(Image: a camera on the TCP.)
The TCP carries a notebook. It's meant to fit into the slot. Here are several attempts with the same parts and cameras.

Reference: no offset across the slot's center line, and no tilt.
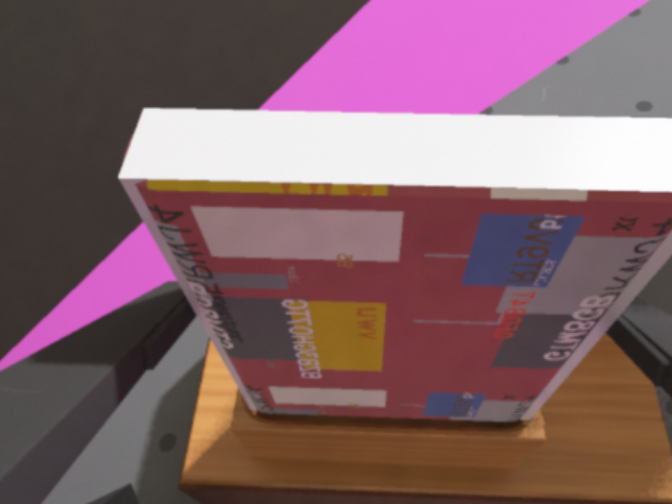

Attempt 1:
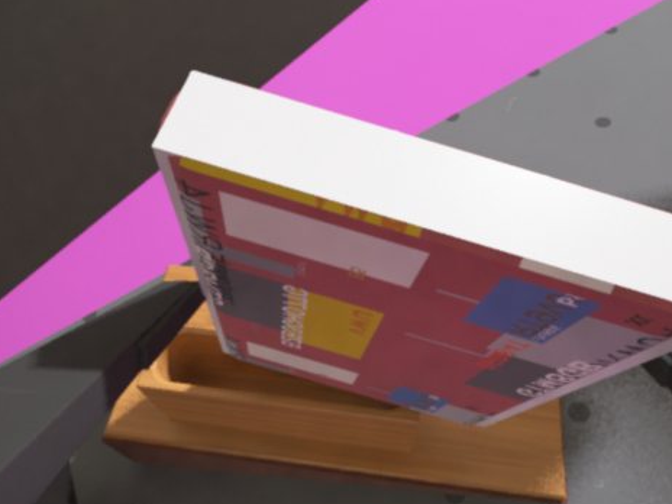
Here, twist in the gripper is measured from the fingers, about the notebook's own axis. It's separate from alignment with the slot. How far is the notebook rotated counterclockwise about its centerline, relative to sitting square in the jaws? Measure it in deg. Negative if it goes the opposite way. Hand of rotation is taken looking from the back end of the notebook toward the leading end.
-12
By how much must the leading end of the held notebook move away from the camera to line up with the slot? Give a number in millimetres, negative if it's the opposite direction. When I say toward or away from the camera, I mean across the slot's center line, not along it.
9
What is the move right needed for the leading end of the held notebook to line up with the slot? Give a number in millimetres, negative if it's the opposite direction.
-22

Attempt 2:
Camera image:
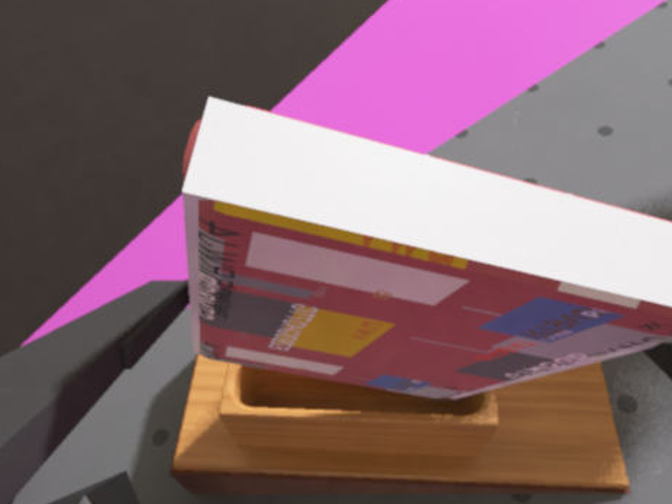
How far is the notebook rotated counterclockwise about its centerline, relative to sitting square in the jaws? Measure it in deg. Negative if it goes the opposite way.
-5
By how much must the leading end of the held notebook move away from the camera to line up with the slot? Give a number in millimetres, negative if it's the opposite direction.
-1
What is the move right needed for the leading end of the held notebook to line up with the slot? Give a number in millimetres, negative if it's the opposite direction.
8

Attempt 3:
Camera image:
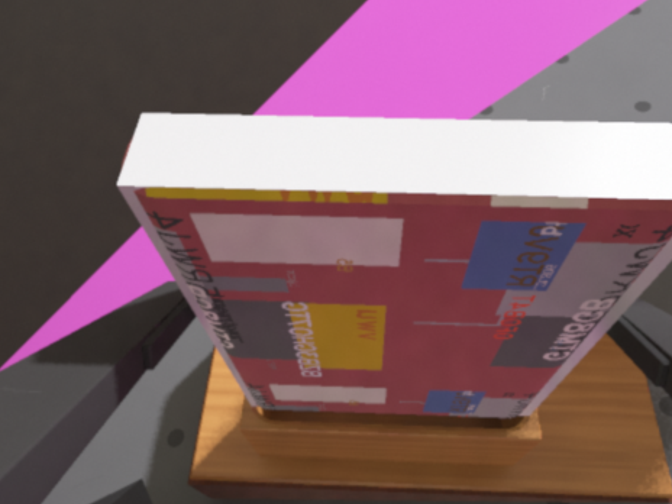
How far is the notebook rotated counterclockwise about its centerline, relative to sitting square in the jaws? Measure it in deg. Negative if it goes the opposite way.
0
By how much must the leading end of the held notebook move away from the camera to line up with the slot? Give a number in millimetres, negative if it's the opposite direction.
0
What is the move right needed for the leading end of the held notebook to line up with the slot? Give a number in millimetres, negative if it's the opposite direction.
1

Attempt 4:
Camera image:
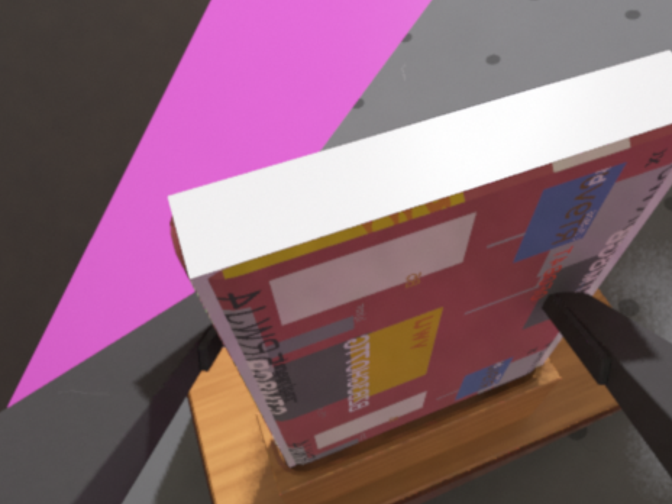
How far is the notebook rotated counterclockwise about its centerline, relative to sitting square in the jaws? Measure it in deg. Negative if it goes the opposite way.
24
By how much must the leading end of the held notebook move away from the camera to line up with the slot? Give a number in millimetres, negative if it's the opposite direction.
0
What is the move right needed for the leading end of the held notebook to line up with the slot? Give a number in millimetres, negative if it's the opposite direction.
0
